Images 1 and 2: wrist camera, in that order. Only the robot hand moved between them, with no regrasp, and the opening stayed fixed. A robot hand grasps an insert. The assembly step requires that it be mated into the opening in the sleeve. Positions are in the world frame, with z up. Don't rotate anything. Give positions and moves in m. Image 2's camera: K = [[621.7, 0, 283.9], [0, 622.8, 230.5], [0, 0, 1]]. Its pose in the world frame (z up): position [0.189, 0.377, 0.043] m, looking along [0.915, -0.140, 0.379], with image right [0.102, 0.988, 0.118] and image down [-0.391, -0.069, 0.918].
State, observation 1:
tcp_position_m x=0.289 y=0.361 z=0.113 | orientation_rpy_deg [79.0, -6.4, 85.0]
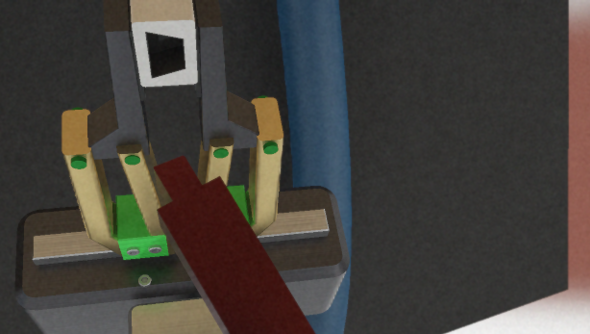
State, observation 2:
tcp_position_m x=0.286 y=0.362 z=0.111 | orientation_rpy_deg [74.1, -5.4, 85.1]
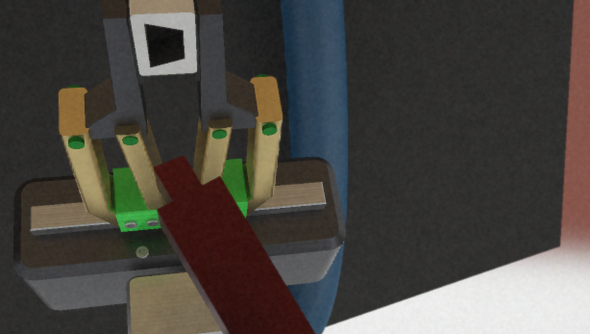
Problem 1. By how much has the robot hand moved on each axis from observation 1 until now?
x=-0.003 y=0.001 z=-0.002

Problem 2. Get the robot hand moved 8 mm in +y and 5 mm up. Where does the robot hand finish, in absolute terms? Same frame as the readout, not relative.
x=0.286 y=0.370 z=0.116
